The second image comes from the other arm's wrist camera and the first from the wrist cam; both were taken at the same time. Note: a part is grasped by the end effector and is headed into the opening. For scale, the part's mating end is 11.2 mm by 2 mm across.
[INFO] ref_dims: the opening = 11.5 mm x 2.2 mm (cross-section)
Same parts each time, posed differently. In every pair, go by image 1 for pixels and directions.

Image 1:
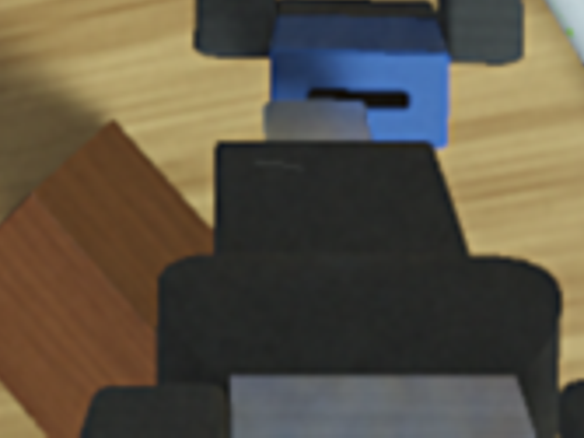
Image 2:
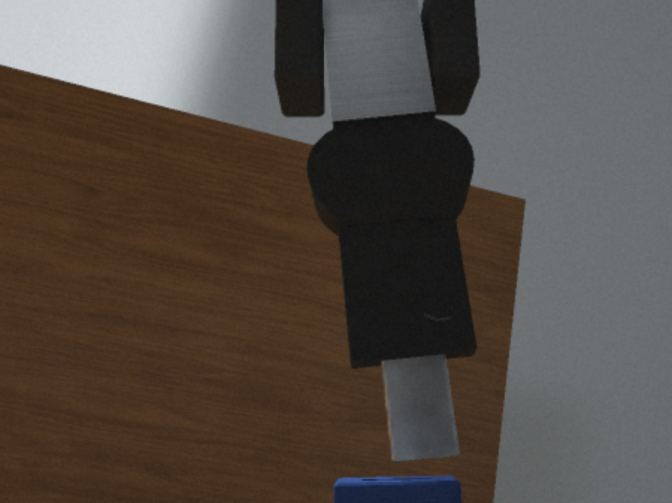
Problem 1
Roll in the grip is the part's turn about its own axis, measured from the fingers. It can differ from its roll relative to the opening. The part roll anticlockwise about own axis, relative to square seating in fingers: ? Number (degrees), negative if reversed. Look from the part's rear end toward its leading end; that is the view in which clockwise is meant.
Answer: -3

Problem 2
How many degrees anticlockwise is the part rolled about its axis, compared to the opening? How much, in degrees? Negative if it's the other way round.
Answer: 0

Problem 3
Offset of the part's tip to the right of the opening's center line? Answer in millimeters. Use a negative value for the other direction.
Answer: -4.9

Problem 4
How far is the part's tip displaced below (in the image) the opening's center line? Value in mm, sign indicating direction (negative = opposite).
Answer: 0.3

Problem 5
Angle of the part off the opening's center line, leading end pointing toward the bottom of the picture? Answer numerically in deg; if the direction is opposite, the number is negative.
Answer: -7

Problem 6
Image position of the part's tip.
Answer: (313, 109)

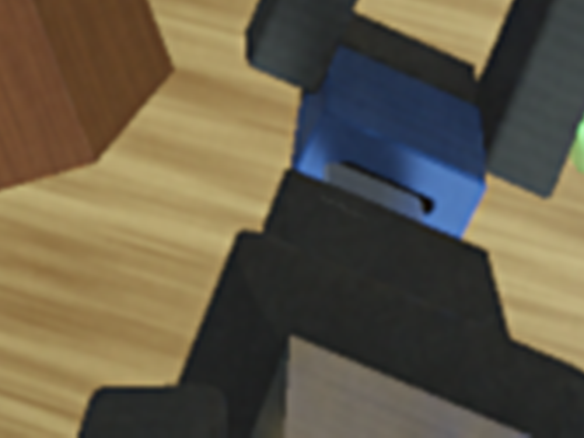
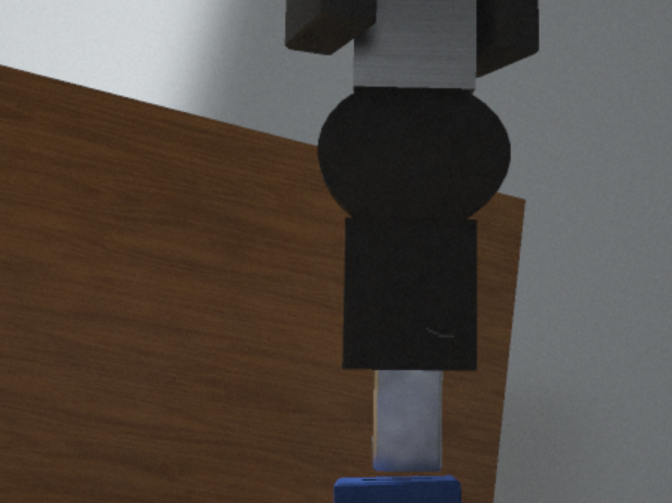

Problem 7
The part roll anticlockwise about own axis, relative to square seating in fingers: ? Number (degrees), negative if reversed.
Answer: -23

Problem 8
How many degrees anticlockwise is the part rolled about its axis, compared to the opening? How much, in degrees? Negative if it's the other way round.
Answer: 2

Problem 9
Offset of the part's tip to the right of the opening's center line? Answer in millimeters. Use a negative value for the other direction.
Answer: -1.6

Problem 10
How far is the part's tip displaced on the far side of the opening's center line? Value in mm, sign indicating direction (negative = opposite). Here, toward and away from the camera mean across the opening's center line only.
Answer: -0.7

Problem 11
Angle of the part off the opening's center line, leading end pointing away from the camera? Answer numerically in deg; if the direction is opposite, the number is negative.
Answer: 12

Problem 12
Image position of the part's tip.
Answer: (371, 187)

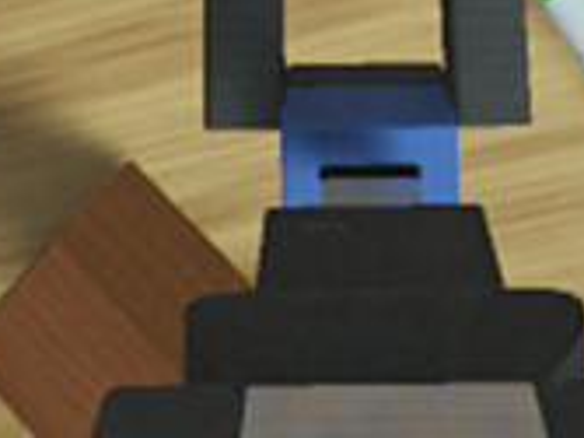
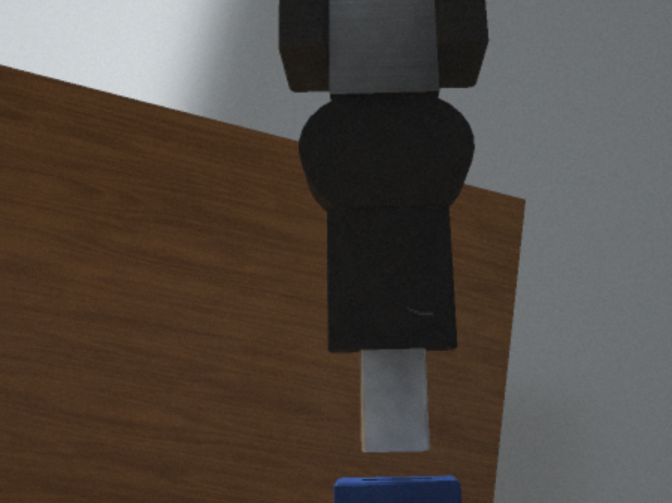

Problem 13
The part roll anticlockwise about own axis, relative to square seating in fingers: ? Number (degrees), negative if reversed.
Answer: 0

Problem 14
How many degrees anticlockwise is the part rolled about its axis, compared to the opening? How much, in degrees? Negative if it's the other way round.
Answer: 0

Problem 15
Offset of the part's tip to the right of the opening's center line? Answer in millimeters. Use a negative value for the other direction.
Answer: 0.0

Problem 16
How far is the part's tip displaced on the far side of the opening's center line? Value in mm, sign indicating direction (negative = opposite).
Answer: 0.1

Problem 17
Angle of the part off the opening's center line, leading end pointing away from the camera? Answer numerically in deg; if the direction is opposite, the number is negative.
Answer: 0

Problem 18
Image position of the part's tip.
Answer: (370, 187)

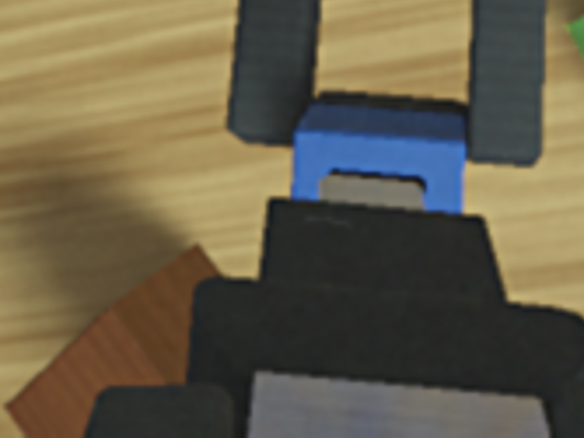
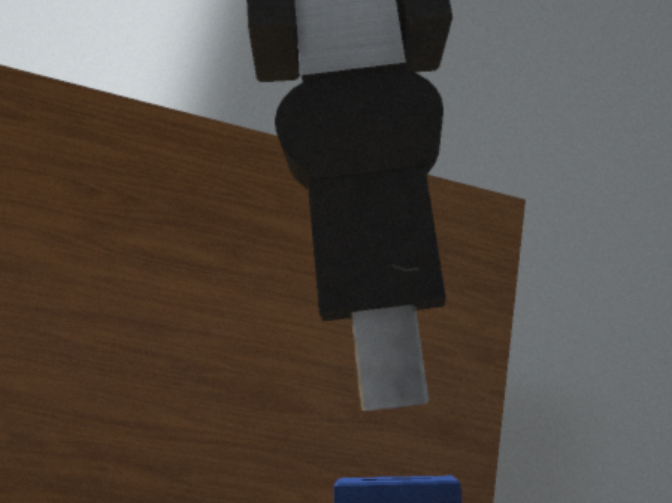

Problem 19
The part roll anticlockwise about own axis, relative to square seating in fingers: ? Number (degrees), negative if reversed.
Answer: -6

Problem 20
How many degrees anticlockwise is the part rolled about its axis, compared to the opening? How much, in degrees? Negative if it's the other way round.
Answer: -2

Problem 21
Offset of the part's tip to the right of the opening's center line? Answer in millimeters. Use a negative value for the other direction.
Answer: 0.0

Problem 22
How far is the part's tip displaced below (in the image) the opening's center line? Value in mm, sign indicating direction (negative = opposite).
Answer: -1.8

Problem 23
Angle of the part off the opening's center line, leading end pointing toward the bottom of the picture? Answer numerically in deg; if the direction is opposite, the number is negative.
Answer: -5

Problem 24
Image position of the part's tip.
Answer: (370, 187)

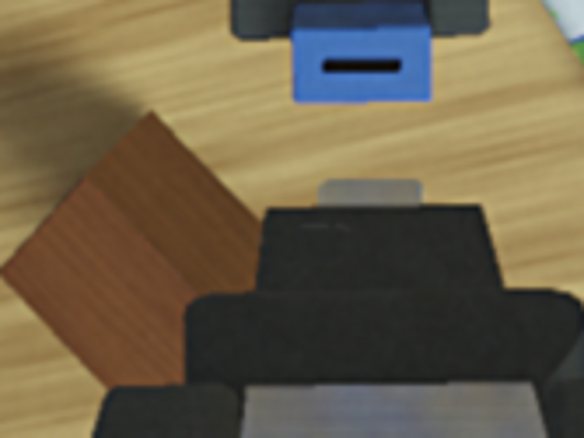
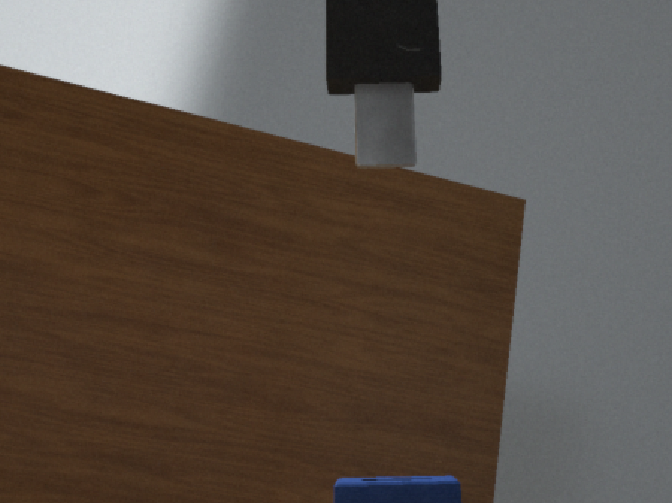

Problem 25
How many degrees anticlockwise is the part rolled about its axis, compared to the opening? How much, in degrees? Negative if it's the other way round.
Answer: 0

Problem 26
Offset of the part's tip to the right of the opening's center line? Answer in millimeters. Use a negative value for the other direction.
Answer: 0.0

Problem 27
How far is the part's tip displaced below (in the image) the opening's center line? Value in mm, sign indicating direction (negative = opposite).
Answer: 0.0

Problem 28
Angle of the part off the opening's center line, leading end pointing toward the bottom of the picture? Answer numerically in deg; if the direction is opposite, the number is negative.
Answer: 0

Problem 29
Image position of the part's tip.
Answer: (370, 187)

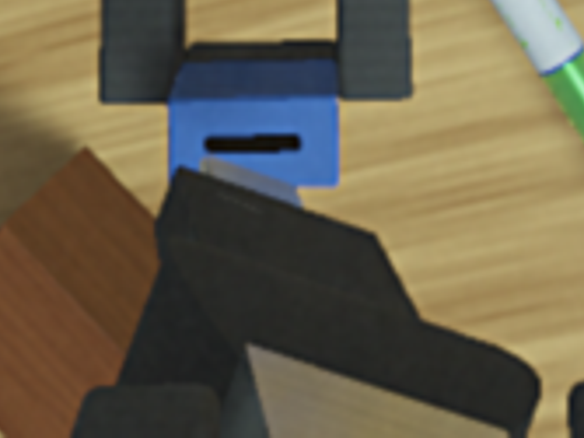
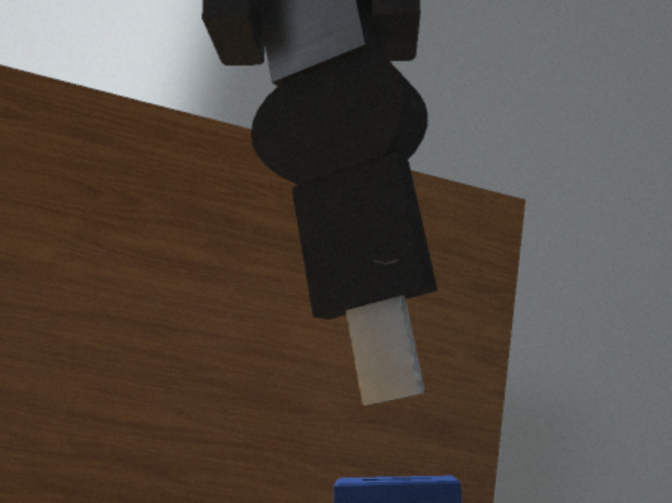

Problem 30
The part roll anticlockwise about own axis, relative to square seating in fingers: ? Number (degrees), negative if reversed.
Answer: -23

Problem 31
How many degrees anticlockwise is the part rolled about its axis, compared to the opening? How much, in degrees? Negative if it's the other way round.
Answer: -23

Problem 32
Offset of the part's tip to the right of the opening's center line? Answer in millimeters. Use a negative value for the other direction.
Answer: 0.0

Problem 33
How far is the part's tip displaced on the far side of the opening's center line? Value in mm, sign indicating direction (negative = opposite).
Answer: 0.0

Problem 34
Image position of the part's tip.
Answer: (247, 177)
